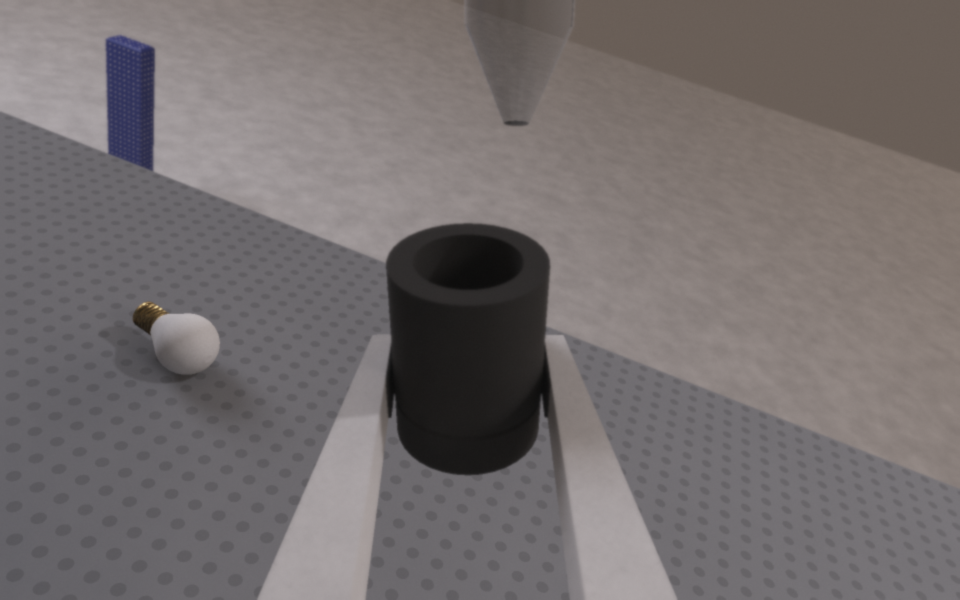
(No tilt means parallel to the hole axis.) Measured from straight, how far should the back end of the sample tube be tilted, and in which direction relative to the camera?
8°, toward the camera
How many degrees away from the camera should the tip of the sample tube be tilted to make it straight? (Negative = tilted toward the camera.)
8°
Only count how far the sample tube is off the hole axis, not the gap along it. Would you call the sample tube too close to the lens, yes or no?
Yes
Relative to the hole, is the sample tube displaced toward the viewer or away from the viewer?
Toward the viewer
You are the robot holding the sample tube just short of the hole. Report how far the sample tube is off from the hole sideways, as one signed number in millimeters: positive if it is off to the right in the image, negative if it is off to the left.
+8 mm
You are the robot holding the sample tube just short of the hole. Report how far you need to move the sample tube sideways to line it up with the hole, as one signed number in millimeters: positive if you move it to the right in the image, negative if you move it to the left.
-8 mm
